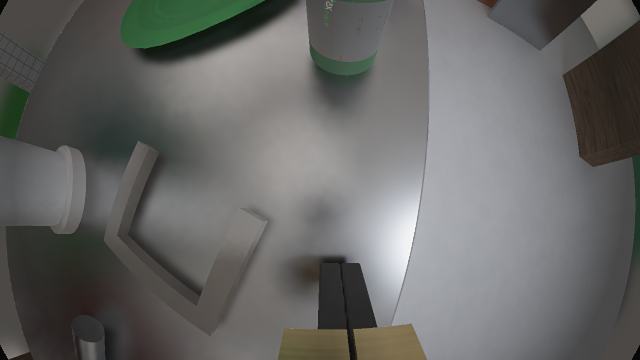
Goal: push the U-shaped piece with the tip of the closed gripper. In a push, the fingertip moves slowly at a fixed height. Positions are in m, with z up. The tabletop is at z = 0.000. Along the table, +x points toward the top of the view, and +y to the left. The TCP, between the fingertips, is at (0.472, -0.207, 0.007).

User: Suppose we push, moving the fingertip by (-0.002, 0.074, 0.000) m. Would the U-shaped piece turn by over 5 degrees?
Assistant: No
